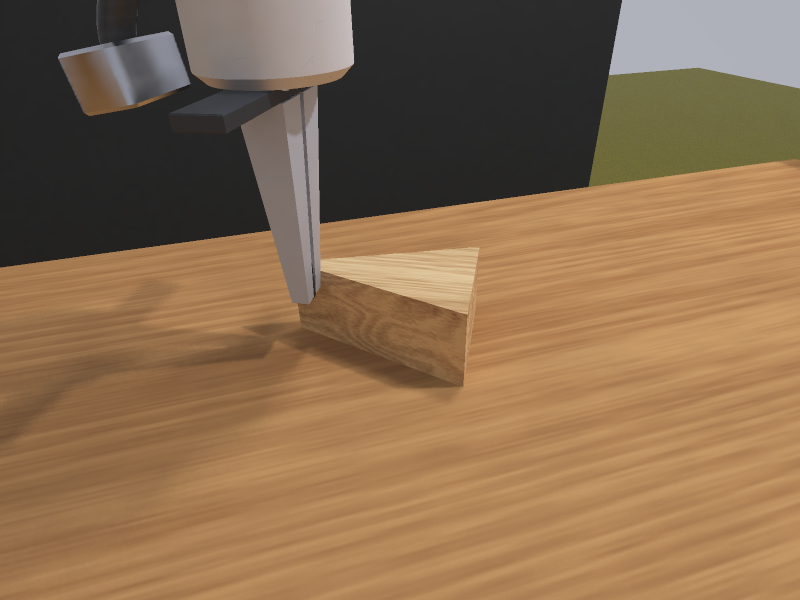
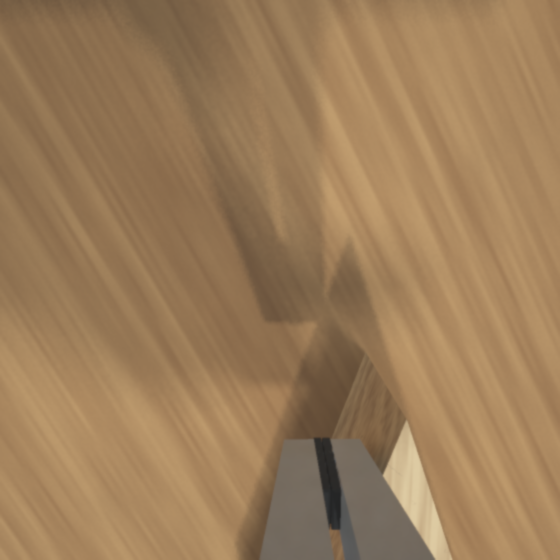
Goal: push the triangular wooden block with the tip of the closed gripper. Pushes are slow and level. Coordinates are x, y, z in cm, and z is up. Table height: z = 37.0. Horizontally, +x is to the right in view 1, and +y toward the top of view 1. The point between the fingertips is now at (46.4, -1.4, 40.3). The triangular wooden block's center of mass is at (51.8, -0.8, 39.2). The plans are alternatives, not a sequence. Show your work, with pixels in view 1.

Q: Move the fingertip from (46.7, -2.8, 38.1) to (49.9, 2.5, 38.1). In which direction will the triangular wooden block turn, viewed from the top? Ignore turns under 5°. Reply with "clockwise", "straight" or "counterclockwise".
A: Center of mass: (410, 306)
Path: (314, 346) to (379, 291)
Looking along the push, its line passes 3.3 cm left of the center of mass.
Pushing on the left turns it clockwise.
Answer: clockwise

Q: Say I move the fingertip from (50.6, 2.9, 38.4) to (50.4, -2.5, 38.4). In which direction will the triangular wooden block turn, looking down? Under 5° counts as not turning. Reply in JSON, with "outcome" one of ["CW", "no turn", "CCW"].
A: Center of mass: (410, 306)
Path: (390, 284) to (385, 337)
Looking along the push, its line passes 1.3 cm right of the center of mass.
Pushing on the right turns it counterclockwise.
Answer: {"outcome": "CCW"}
